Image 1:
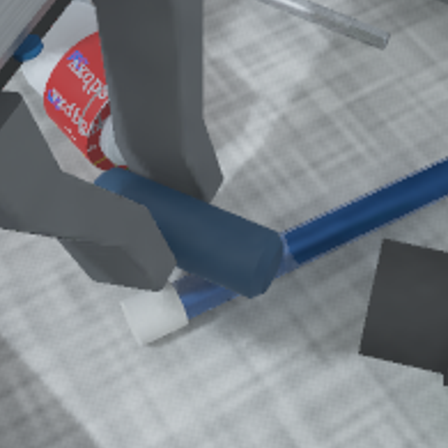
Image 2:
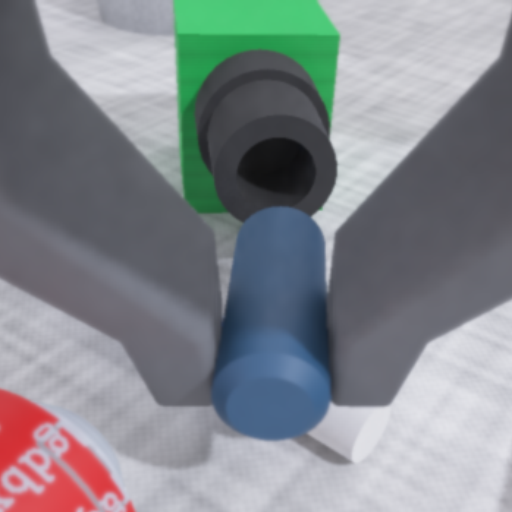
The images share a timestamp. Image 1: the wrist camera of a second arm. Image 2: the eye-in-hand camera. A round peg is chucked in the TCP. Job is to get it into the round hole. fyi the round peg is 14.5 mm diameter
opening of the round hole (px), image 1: (371, 295)
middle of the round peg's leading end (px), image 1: (273, 269)
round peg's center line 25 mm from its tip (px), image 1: (162, 222)
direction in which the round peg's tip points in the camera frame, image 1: [0.91, 0.36, -0.21]
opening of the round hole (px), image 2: (276, 175)
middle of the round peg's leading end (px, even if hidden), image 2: (281, 240)
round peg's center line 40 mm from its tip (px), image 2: (270, 408)
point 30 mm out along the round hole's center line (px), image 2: (303, 265)
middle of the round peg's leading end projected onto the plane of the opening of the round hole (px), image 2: (265, 183)
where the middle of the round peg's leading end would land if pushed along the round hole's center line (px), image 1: (372, 291)
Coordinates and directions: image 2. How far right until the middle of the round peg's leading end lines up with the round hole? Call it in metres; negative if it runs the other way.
+0.0023
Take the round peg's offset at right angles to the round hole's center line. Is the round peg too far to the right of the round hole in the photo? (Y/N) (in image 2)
N
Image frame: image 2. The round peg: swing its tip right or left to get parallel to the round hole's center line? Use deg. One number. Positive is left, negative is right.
+9
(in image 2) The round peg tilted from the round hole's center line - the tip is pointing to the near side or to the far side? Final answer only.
far side
